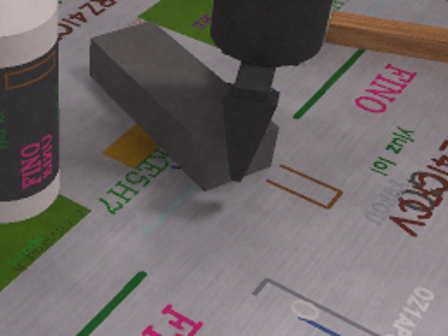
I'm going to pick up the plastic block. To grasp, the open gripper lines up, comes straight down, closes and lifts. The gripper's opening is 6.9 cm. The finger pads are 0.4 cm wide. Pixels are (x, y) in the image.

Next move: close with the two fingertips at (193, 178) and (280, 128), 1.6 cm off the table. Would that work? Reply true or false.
true
